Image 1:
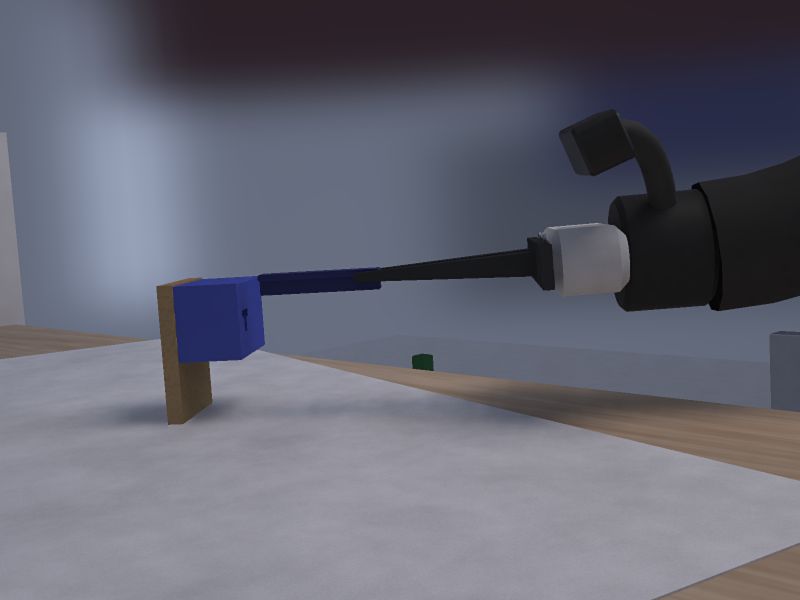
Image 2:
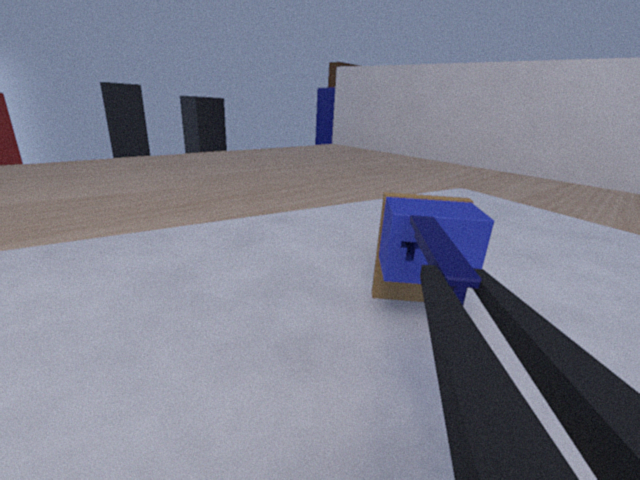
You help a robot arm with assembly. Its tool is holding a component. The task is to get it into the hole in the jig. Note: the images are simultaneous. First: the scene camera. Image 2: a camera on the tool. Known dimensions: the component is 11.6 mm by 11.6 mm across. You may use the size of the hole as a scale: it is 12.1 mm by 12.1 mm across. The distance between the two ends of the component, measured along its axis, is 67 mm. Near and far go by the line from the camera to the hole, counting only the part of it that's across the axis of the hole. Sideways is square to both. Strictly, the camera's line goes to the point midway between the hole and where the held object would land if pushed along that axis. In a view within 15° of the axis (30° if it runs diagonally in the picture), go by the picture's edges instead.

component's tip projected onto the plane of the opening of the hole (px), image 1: [242, 286]
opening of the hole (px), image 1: [245, 320]
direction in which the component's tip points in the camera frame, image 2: [0.06, -0.37, 0.93]
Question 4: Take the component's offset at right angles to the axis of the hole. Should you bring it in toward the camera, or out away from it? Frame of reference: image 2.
Out away from it
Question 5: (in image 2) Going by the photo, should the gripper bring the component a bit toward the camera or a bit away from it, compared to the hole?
A bit away from the camera, 15.9 mm.
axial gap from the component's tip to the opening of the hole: 9.8 mm
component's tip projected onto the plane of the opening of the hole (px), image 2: [416, 219]
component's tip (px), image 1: [260, 285]
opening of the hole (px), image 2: [410, 251]
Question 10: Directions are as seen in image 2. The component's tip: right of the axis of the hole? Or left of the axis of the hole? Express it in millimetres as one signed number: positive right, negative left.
10.3
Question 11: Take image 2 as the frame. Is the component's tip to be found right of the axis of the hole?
yes
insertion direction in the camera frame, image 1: [-0.99, 0.05, 0.10]
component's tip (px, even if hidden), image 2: [419, 226]
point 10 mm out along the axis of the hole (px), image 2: [414, 259]
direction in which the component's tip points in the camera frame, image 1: [-0.99, 0.05, 0.10]
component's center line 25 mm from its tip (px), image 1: [304, 282]
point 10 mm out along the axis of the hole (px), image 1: [263, 319]
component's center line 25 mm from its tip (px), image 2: [431, 245]
